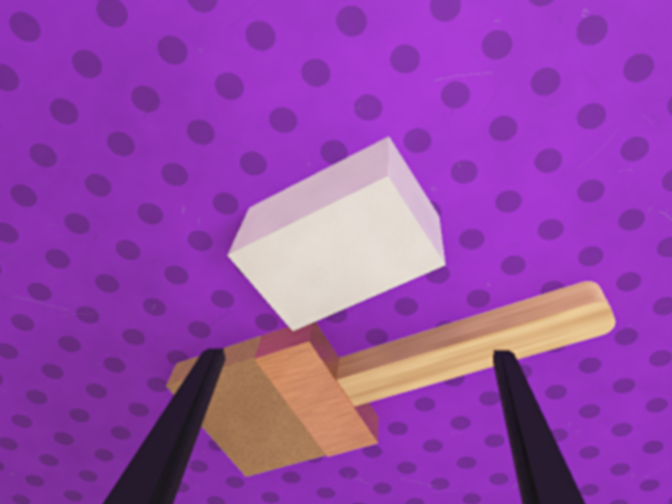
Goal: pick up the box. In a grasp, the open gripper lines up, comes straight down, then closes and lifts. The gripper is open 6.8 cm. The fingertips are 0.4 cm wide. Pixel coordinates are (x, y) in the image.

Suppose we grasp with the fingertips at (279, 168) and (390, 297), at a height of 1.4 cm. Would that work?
Yes.
